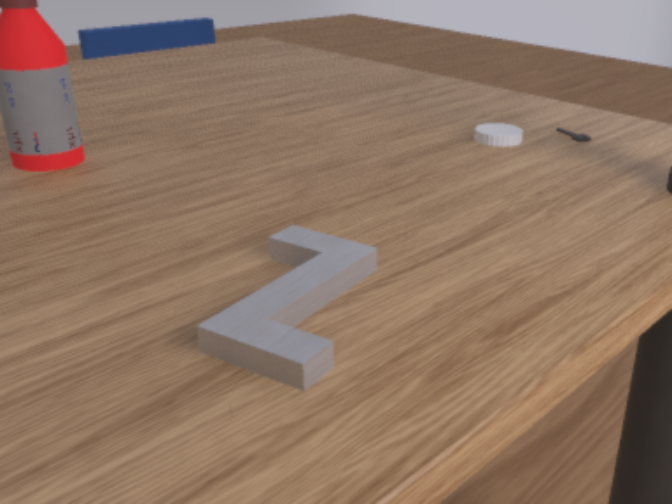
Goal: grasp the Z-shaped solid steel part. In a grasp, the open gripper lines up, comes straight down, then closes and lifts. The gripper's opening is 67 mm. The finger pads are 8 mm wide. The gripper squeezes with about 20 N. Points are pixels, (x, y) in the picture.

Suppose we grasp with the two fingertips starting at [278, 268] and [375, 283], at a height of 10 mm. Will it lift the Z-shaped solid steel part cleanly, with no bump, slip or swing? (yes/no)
no
